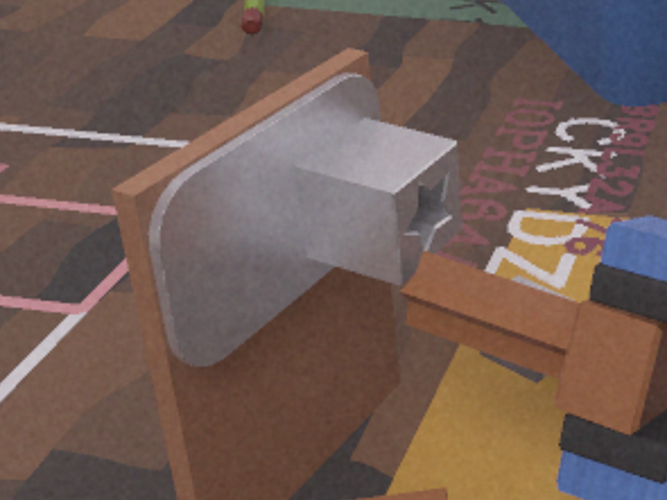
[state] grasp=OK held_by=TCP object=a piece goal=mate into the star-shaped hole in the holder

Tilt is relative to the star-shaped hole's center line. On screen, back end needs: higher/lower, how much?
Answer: Higher, 2°
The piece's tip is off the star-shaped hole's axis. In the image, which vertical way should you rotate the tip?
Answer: Down
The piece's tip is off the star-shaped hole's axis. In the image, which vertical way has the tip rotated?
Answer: Up
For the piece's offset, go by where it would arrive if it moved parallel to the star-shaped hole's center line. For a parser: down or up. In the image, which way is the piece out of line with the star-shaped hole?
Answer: down
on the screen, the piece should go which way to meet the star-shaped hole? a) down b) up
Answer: b
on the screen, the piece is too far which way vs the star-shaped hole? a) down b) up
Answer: a
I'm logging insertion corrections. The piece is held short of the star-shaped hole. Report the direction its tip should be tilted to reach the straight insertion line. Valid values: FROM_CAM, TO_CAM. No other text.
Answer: FROM_CAM
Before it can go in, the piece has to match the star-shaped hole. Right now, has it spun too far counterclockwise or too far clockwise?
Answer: clockwise
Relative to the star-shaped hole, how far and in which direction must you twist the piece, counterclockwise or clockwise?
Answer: Twist it 26° counterclockwise.
